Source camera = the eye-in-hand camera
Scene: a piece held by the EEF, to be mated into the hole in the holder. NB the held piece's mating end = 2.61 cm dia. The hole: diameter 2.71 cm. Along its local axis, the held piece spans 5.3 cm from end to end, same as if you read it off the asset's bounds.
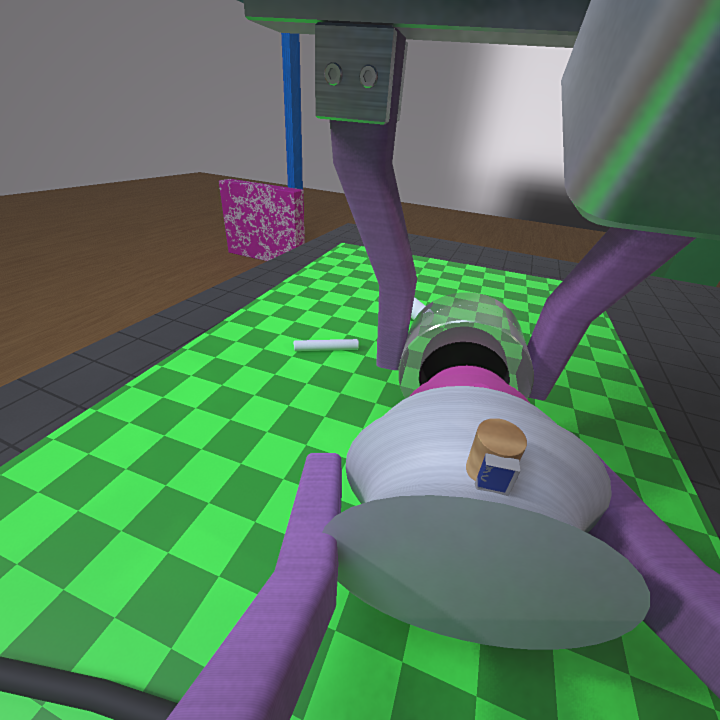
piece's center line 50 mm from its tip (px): x=464, y=570
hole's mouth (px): x=462, y=380
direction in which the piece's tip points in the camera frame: [0.23, -0.60, 0.77]
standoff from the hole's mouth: 0.0041 m
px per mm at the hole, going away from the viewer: 2.7
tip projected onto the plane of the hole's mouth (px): x=466, y=390
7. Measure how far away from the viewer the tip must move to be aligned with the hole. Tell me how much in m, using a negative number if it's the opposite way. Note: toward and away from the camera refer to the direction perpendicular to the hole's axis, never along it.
-0.0036
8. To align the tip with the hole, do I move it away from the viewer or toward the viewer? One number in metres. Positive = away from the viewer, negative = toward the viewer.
-0.0036
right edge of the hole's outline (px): x=509, y=381
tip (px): x=466, y=398
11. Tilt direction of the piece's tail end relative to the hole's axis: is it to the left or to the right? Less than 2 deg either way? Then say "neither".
neither
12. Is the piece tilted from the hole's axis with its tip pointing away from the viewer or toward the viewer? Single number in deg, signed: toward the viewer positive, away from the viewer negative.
+7
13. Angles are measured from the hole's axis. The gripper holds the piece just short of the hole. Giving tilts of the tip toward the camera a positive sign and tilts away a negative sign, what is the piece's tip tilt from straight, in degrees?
+7°
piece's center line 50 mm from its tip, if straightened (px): x=467, y=553
